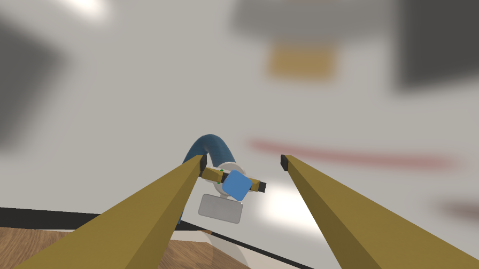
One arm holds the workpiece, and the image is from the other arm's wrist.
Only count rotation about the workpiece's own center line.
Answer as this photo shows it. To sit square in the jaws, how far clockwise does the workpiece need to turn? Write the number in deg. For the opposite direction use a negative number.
-21
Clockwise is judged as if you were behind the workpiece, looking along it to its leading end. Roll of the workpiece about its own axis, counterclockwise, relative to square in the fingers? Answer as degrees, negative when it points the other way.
21
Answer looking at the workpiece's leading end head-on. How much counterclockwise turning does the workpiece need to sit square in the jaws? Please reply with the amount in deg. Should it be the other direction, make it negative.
21
